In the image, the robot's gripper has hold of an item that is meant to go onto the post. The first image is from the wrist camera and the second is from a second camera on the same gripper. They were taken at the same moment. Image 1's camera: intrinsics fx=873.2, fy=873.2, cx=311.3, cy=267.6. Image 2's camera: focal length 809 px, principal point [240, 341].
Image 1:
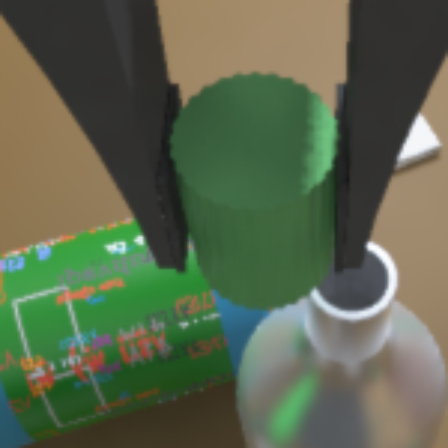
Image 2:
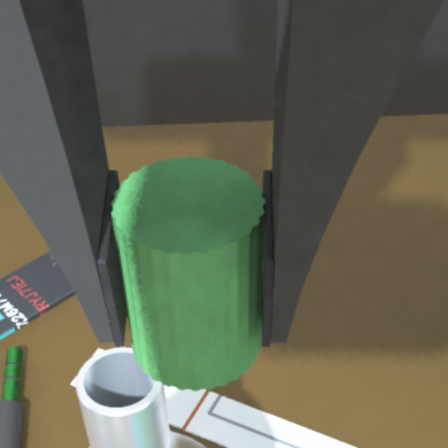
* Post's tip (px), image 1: [351, 277]
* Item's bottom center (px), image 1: [265, 248]
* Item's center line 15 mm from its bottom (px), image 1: [260, 198]
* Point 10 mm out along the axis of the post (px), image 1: [354, 249]
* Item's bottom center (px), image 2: [196, 340]
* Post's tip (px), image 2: [119, 379]
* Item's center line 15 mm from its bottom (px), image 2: [192, 276]
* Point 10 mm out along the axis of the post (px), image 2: [112, 342]
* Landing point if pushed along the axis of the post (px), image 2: [199, 378]
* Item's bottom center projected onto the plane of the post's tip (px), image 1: [268, 278]
